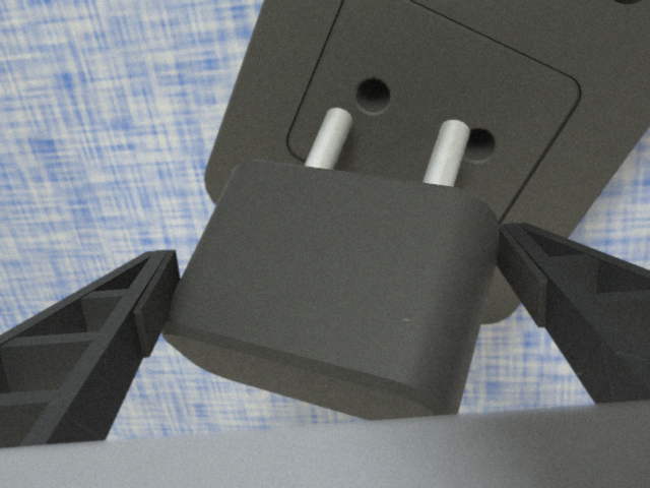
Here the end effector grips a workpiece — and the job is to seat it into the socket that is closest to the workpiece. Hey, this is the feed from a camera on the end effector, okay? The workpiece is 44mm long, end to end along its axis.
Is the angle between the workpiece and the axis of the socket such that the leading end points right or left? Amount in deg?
Right, 7°
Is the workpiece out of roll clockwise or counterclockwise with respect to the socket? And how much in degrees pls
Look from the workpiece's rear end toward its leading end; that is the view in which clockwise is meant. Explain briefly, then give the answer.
Across its leading end, its midline runs from (329, 113) to (470, 128)
Matched to the socket, that would run from (328, 90) to (463, 150)
So it's rolled about 29° counterclockwise
So: Counterclockwise, 29°
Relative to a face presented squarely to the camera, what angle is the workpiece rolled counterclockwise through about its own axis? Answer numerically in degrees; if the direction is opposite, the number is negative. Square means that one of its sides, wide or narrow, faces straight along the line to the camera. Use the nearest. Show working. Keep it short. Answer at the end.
Across its leading end, its midline runs from (329, 113) to (470, 128)
Square to the camera, that would run from (327, 95) to (466, 146)
So it's rolled about 23° counterclockwise
So: +23
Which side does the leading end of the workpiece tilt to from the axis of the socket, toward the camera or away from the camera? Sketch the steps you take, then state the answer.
Leading end at (396, 120)
30 mm back along its center line: (334, 289)
If it were straight, that would be at (375, 205)
The difference has a component of 111.4 px away from the camera
At about 6.74 px/mm, that's 111.4 / 6.74 = 16.5 mm
Its rear end leans asin(16.5 / 30) = 33° that way, so its leading end points toward the camera
So: Toward
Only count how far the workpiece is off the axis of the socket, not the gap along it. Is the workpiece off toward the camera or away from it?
toward
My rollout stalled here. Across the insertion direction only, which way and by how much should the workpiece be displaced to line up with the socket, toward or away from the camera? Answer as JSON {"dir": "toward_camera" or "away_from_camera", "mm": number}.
{"dir": "away_from_camera", "mm": 1.0}
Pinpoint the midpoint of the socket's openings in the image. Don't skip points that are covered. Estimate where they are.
(425, 120)
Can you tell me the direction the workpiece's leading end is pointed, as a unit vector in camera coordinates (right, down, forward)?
[0.33, -0.84, 0.42]
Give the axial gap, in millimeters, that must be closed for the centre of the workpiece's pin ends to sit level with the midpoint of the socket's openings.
5.1 mm
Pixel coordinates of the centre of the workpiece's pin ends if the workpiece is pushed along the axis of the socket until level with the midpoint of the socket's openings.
(399, 110)
